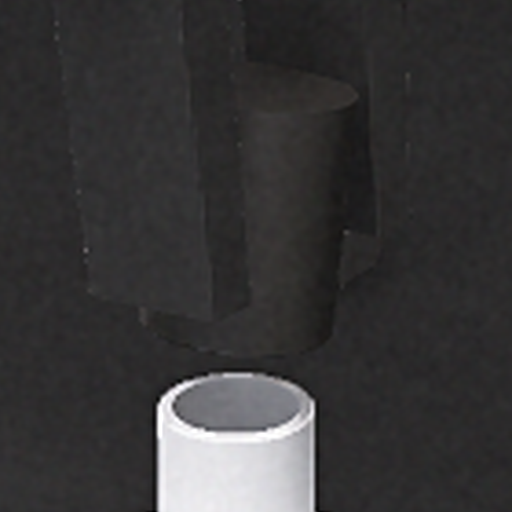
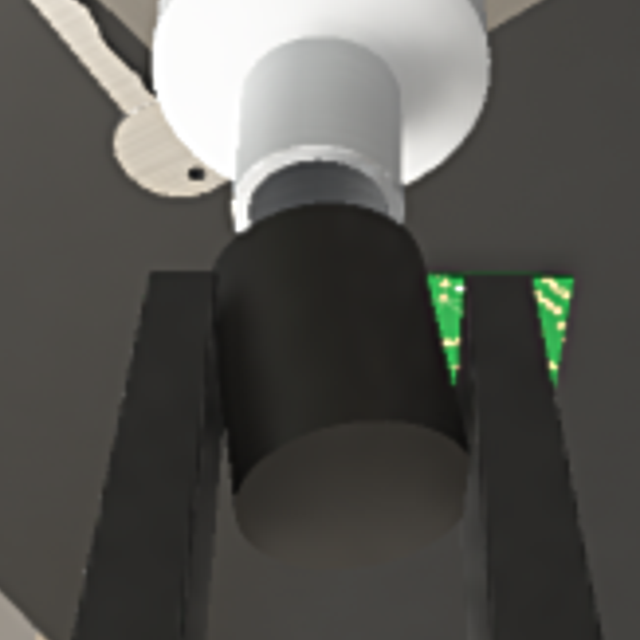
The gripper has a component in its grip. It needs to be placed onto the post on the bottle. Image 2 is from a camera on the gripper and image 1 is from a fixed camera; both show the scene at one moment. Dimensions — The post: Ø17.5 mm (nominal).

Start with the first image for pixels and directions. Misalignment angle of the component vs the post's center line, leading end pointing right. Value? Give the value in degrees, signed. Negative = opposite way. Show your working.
Leading end at [235, 325]
20 mm back along its center line: [252, 147]
If it were straight, that would be at [235, 153]
The difference has a component of 17.8 px right
At about 9.37 px/mm, that's 17.8 / 9.37 = 1.9 mm
Its back end leans asin(1.9 / 20) = 5° that way, so its leading end points left
Answer: -5

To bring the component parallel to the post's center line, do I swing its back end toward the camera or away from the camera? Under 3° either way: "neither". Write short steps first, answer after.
Leading end at [235, 325]
20 mm back along its center line: [252, 147]
If it were straight, that would be at [235, 153]
The difference has a component of 7.7 px away from the camera
At about 3.48 px/mm, that's 7.7 / 3.48 = 2.2 mm
Its back end leans asin(2.2 / 20) = 6° that way, so its leading end points toward the camera
Answer: Toward
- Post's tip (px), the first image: [236, 405]
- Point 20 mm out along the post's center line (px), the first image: [235, 238]
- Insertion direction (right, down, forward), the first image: [0.01, 0.86, 0.50]
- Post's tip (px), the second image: [318, 213]
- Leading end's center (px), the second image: [316, 281]
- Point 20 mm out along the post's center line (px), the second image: [314, 360]
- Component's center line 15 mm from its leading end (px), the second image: [337, 397]
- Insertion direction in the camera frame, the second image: [0.01, -0.77, 0.64]
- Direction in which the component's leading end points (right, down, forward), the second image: [-0.13, -0.76, 0.63]
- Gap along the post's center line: 9.6 mm
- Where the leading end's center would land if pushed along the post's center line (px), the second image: [318, 213]
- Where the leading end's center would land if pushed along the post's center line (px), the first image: [236, 405]

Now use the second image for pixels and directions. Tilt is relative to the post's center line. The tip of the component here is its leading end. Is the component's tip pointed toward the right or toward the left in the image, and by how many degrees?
Toward the left, 8°

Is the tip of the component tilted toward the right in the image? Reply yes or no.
no
